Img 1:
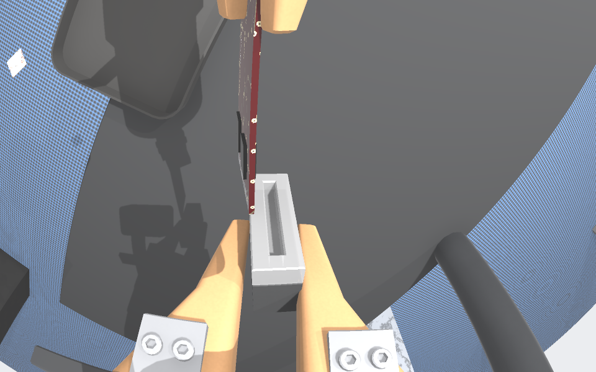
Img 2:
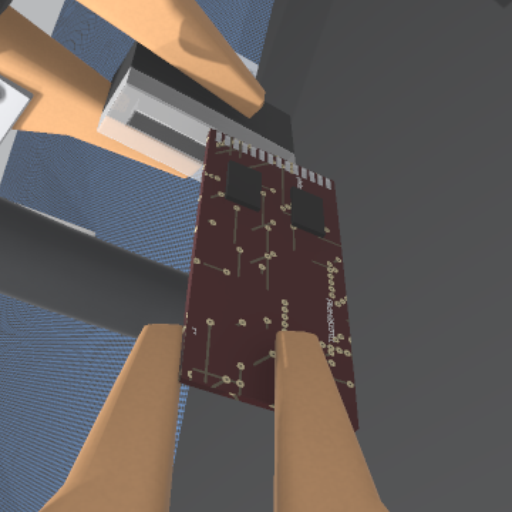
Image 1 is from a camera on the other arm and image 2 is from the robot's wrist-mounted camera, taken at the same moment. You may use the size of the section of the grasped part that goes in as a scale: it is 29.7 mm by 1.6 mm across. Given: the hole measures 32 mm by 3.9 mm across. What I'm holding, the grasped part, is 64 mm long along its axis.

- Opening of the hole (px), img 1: [272, 213]
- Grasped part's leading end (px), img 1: [245, 183]
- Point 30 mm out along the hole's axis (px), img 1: [277, 123]
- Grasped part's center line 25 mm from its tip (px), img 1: [245, 115]
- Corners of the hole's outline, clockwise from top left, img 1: [263, 181], [274, 181], [284, 253], [269, 254]
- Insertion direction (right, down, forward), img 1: [-0.09, 0.79, 0.61]
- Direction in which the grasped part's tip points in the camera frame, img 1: [-0.11, 0.76, 0.64]
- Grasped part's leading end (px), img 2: [272, 157]
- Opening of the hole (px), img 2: [197, 151]
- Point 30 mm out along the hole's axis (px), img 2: [190, 247]
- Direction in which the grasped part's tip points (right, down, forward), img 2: [0.00, -0.71, 0.70]
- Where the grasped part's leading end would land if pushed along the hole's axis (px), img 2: [272, 153]
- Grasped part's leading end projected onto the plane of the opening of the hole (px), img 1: [245, 186]

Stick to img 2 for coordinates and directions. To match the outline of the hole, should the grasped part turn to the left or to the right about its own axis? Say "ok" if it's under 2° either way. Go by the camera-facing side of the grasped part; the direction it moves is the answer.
Right

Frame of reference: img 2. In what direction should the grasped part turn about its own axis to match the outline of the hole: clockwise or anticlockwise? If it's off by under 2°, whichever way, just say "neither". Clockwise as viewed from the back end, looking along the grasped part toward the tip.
Clockwise

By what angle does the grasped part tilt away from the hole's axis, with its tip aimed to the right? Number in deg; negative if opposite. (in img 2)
2

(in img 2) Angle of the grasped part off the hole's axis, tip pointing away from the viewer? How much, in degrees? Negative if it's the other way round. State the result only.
1

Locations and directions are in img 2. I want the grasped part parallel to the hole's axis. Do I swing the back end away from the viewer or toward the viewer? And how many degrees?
1° away

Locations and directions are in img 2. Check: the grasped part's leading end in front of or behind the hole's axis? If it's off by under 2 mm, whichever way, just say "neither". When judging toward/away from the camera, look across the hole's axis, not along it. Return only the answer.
neither

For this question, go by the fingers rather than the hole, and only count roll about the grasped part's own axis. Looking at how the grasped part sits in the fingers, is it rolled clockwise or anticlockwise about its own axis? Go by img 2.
Clockwise
